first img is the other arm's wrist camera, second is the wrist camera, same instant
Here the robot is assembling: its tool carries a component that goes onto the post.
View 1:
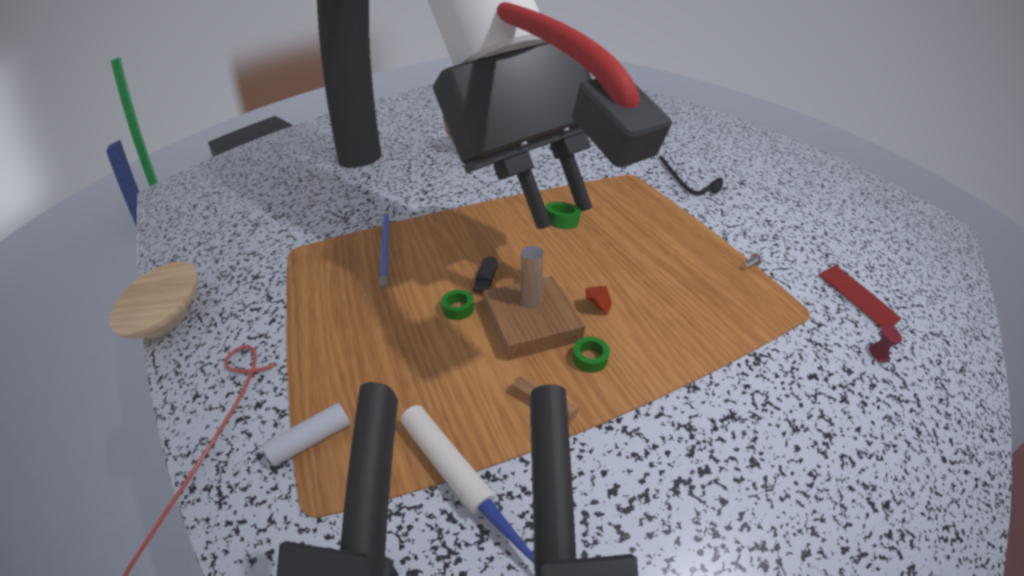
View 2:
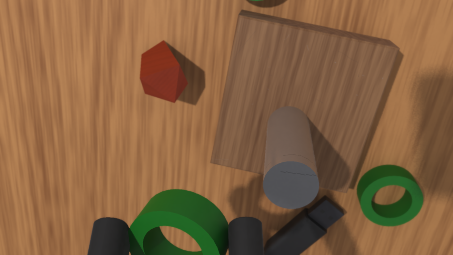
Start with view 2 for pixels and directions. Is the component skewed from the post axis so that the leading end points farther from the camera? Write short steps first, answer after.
Leading end at (186, 227)
10 mm back along its center line: (173, 251)
If it were straight, that would be at (178, 251)
The difference has a component of 1.4 px farther from the camera
At about 2.94 px/mm, that's 1.4 / 2.94 = 0.5 mm
Its rear end leans asin(0.5 / 10) = 3° that way, so its leading end points closer to the camera
=> no
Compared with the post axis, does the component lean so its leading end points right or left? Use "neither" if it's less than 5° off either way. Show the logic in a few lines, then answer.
Leading end at (186, 227)
10 mm back along its center line: (173, 251)
If it were straight, that would be at (178, 251)
The difference has a component of 5.3 px left
At about 3.75 px/mm, that's 5.3 / 3.75 = 1.4 mm
Its rear end leans asin(1.4 / 10) = 8° that way, so its leading end points right
=> right
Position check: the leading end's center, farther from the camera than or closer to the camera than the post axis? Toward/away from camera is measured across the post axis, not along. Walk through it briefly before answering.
View 2: leading end at (186, 227), post at (290, 185)
View 1: leading end at (561, 221), post at (532, 252)
Let g be the gap along the axis, d the offset away from view 2's camera, and s the offset to the right in view 2
s ≈ -28.3 mm
In view 2 it looks 11.3 mm out along the axis: 0.52 g + 0.83 d + 0.19 s = 11.3
In view 1 it looks 23.5 mm out along the axis: 0.82 g + 0.52 d - 0.24 s = 23.5
Solving: g = 12.7 mm, d = 12.2 mm
=> farther
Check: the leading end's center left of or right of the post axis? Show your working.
Leading end at (186, 227), post at (290, 185)
Gap along the axis ≈ 13.1 mm
Pushed straight on, it lands at (195, 201)
Its miss has a component of 91.7 px left
Scale that way ≈ 3.25 px/mm
Offset = 91.7 / 3.25 = 28.2 mm
=> left
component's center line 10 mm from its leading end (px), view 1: (563, 209)
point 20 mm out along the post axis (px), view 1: (532, 228)
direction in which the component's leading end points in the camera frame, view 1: [-0.10, 0.83, 0.55]
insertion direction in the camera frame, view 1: [0.01, 0.77, 0.64]
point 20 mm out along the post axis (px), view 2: (292, 227)
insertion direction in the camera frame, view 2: [0.12, -0.40, 0.91]
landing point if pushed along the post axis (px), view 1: (560, 236)
